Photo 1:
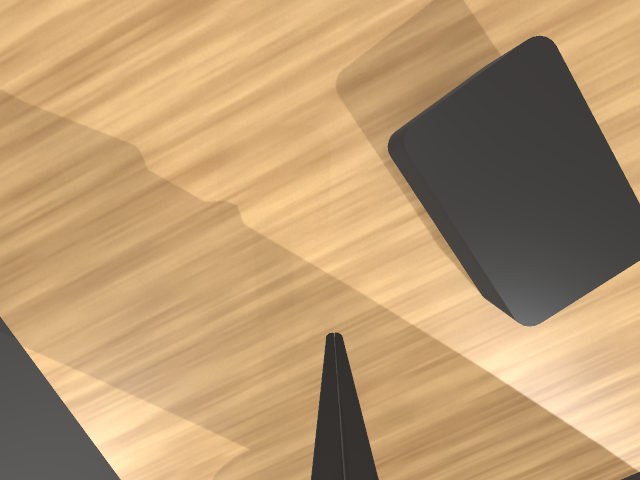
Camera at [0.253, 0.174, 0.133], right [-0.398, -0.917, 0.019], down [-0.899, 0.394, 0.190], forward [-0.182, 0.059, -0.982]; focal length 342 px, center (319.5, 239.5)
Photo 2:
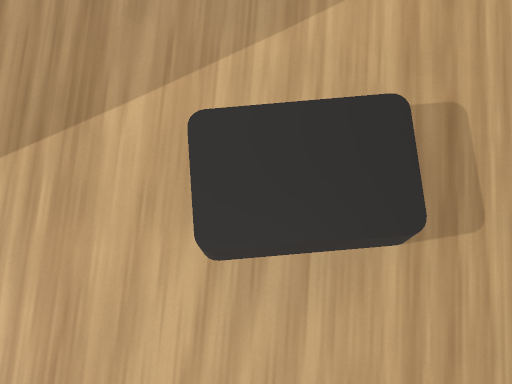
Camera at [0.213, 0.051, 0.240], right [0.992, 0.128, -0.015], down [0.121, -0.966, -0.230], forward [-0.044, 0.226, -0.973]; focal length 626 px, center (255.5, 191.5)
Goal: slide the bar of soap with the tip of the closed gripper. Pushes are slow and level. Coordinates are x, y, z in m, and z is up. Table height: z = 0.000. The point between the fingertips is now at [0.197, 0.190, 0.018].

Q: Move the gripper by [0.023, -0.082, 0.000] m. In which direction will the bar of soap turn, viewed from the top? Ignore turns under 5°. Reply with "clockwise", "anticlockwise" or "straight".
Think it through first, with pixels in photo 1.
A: The push goes from [334, 335] to [530, 186].
In photo 1, it goes mostly right.
The center of mass is at [512, 190]. Projected to the push's height, it's at [523, 191].
The push's line passes through the center of mass.
Pushing right, through the center of mass, slides it with almost no turn.
Answer: straight
